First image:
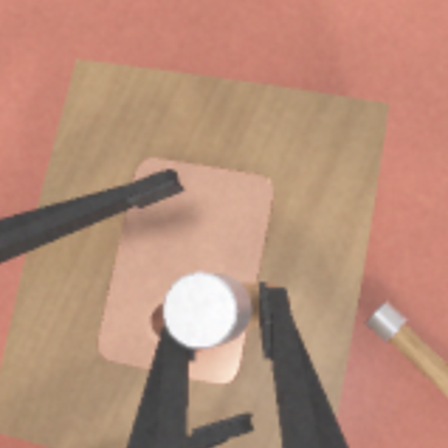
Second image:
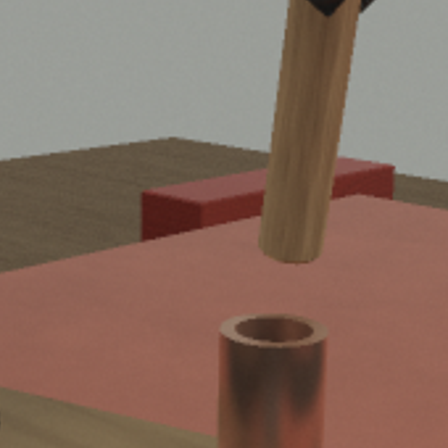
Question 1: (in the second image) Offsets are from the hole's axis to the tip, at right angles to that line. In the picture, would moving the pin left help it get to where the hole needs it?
Yes
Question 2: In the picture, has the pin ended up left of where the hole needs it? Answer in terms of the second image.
No
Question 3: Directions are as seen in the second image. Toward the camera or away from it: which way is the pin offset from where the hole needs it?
Away
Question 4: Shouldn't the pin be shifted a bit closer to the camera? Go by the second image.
Yes
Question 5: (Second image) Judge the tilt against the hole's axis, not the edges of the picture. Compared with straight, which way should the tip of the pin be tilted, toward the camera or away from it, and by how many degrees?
Toward the camera, 9°
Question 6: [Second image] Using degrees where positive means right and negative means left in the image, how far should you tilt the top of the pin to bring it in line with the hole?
-5°
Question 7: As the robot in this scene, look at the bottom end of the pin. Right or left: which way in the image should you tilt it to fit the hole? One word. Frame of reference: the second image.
right
